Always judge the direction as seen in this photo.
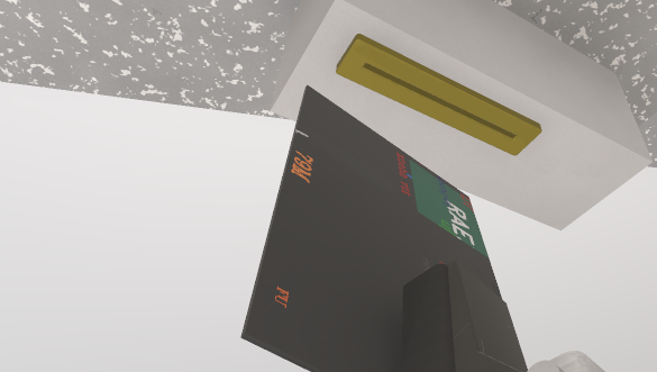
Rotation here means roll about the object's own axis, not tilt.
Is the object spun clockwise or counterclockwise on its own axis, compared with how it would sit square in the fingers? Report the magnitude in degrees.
counterclockwise, 8.6°
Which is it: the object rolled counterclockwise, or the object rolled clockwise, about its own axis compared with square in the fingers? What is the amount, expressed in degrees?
counterclockwise, 8.6°
